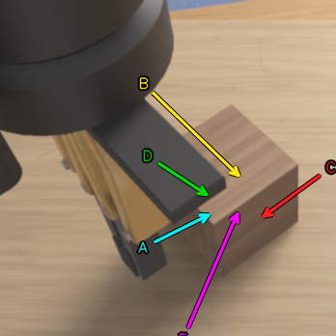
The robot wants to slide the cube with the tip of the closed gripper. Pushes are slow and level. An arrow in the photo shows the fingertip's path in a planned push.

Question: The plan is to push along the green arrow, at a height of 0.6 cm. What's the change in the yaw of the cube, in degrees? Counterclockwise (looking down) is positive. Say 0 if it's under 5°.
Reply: 0
